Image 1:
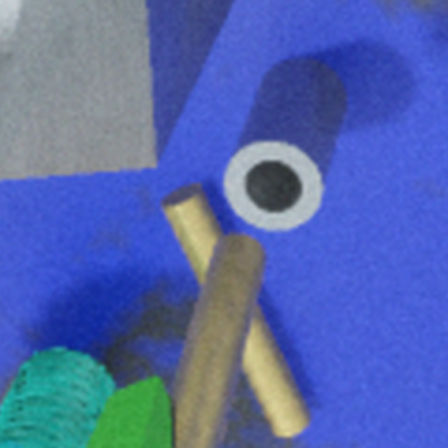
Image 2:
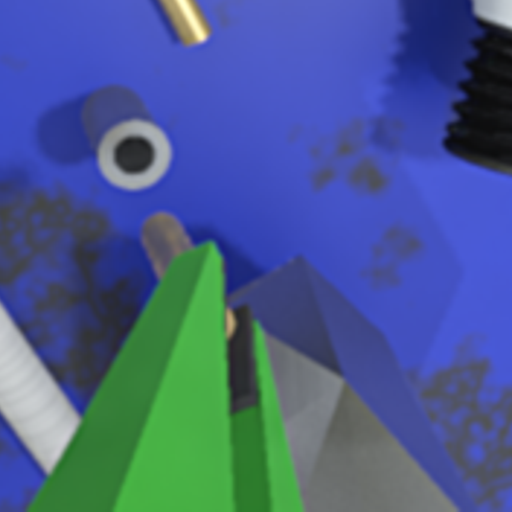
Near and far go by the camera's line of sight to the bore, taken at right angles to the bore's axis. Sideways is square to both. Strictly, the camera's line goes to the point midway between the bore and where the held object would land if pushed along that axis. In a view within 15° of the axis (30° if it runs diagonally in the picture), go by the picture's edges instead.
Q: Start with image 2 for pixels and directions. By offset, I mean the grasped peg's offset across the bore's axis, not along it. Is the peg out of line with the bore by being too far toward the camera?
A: No
